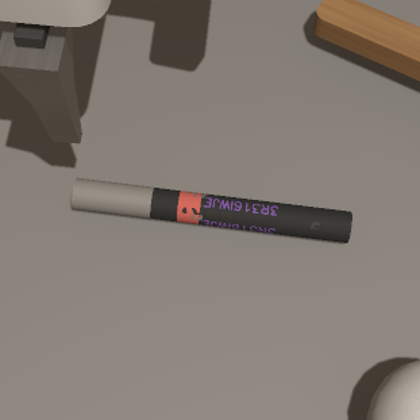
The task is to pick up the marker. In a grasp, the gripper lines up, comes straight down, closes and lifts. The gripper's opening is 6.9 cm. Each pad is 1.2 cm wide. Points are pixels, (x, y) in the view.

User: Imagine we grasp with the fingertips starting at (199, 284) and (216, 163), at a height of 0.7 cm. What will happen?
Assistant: It's held firmly, and lifts cleanly.
